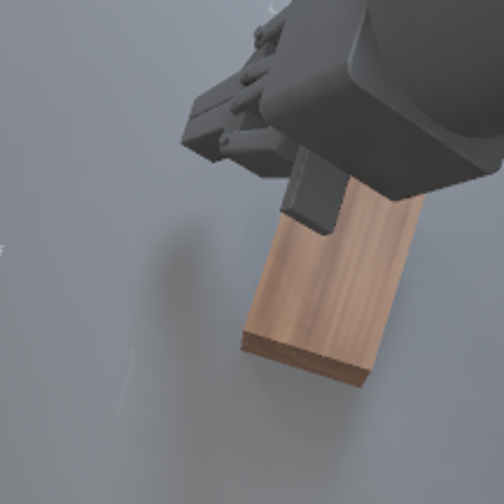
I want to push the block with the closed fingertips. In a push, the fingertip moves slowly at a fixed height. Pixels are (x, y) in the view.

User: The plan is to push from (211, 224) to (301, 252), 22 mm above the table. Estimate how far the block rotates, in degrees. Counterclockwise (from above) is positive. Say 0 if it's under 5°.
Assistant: 0
